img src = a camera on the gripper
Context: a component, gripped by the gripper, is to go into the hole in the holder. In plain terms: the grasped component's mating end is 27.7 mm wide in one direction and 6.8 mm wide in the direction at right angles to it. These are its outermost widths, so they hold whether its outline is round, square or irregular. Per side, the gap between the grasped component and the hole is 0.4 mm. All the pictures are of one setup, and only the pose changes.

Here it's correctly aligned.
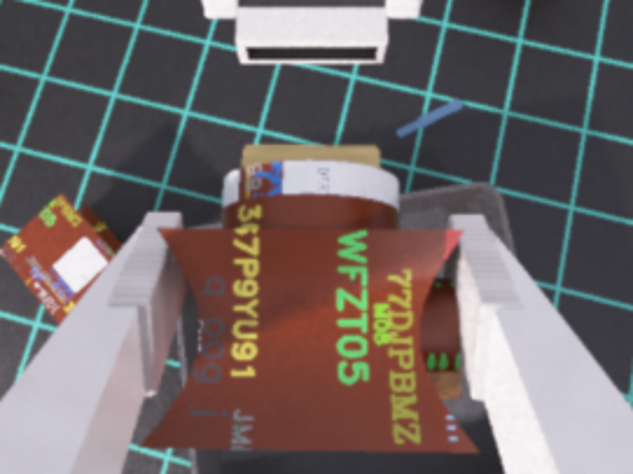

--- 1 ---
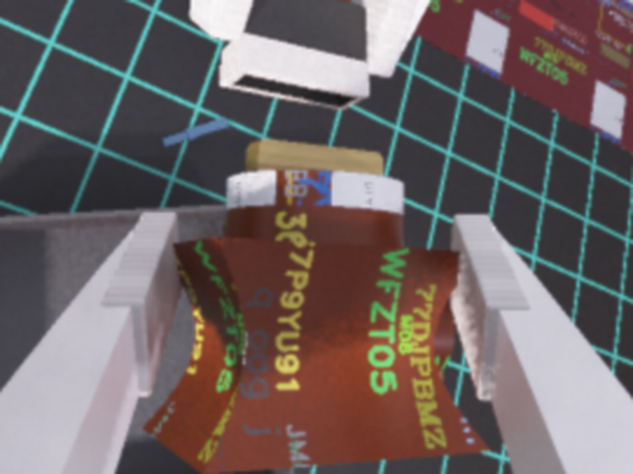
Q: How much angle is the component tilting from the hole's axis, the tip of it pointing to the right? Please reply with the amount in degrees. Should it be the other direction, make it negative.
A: 1
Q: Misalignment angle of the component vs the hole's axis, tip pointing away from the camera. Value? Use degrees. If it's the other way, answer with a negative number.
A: -6
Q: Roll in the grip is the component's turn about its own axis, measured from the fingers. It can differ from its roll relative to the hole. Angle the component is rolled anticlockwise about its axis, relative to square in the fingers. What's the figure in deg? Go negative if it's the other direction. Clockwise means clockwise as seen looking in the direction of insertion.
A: -26
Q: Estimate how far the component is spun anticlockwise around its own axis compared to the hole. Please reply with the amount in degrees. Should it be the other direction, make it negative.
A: 3
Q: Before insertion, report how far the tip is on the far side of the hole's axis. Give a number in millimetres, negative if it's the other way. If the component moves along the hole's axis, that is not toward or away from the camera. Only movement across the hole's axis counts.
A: -9.5
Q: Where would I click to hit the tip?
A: (315, 148)
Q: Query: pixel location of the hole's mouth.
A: (295, 91)
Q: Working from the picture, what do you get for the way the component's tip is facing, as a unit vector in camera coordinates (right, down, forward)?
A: [0.03, -0.97, 0.24]
